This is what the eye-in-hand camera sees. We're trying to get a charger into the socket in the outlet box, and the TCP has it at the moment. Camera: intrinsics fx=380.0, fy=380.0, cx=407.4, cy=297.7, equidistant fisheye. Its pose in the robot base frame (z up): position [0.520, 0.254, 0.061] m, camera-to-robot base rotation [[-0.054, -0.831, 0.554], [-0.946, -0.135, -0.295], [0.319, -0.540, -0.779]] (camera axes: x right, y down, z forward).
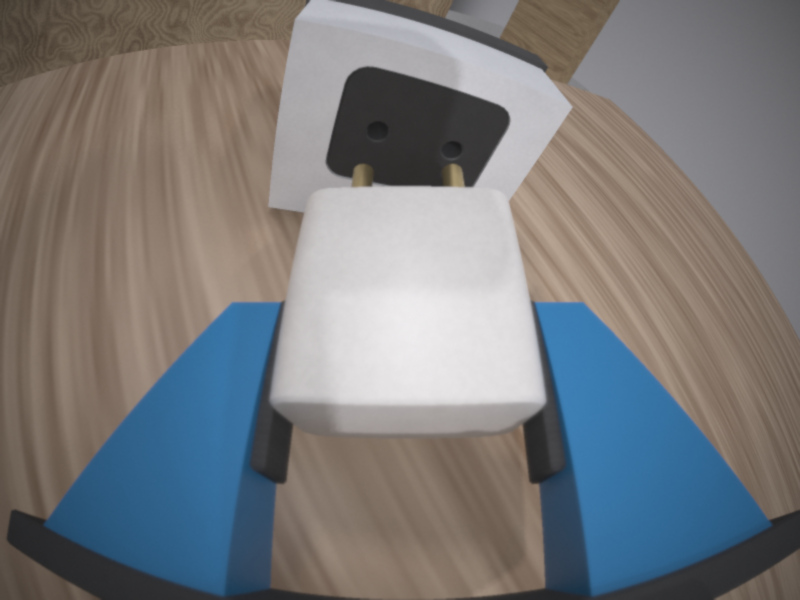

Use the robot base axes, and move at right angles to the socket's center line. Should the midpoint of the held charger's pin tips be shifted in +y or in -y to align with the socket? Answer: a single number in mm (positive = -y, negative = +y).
3
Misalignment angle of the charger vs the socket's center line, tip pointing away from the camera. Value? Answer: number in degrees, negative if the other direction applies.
-2
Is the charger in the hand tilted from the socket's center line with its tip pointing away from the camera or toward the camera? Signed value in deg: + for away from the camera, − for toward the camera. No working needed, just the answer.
-2
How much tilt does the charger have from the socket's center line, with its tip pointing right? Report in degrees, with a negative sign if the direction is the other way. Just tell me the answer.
3
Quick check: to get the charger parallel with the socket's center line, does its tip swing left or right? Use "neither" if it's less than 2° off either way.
Left
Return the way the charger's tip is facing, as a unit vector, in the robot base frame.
[1.00, -0.04, 0.05]
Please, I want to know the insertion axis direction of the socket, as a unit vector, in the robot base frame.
[1.00, 0.00, 0.00]
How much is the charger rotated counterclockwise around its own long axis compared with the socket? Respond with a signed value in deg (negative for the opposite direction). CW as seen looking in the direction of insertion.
19
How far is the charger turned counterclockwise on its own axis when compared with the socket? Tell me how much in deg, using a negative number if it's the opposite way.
19
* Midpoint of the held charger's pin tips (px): [407, 169]
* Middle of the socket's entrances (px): [415, 140]
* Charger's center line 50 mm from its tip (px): [407, 404]
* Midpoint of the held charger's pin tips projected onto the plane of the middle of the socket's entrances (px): [405, 140]
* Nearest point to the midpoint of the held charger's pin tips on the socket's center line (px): [419, 170]
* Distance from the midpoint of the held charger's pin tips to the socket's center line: 3 mm
